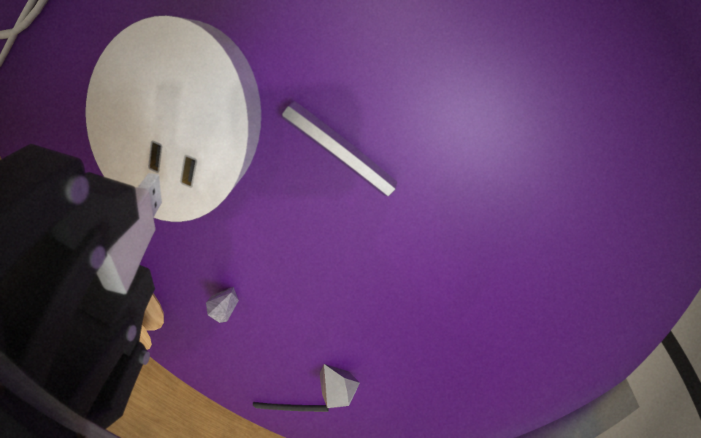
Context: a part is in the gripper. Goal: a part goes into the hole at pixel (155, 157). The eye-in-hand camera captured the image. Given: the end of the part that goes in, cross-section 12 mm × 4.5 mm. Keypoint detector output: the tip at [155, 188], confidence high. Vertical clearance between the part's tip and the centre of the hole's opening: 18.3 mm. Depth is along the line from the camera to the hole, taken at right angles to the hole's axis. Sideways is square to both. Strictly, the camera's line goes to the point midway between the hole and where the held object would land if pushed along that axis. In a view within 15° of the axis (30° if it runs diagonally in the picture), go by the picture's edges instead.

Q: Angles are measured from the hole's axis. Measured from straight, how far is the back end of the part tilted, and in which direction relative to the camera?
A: 6°, toward the camera
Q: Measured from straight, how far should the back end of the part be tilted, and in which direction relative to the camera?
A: 6°, away from the camera
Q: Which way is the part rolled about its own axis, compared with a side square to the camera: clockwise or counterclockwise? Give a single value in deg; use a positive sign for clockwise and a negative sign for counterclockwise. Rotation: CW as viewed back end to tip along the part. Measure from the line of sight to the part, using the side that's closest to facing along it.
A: -36
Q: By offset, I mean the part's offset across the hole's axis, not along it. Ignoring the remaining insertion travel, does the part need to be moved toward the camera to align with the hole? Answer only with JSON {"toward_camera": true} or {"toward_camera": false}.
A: {"toward_camera": false}
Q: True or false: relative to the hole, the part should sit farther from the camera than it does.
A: True
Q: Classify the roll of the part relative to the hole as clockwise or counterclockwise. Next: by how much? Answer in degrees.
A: counterclockwise, 9°
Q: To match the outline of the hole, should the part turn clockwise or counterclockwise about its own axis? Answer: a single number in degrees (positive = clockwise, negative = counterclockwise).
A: +9
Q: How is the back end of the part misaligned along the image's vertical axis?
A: Tilted down
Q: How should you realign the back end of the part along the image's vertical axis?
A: Tilt it up
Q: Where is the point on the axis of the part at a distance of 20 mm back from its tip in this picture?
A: [131, 225]
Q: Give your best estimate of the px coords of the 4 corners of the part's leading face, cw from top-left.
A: [148, 172], [159, 174], [162, 202], [151, 201]
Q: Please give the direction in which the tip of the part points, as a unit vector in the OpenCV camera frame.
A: [-0.17, -0.63, 0.76]
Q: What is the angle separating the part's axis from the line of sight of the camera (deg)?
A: 42°
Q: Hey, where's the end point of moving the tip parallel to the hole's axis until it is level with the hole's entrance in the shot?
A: [180, 167]
